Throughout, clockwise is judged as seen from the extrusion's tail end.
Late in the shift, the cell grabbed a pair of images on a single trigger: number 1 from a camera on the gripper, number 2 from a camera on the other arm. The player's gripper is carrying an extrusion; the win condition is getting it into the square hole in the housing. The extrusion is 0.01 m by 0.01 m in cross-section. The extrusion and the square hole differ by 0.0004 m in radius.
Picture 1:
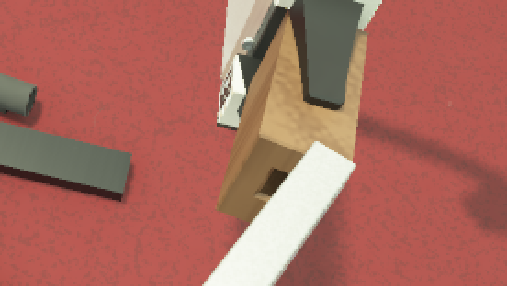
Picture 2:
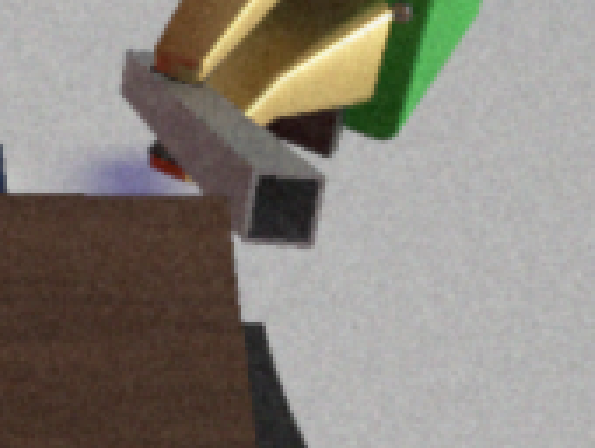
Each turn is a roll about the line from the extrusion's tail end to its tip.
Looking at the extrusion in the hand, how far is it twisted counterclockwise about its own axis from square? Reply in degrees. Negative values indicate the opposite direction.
11
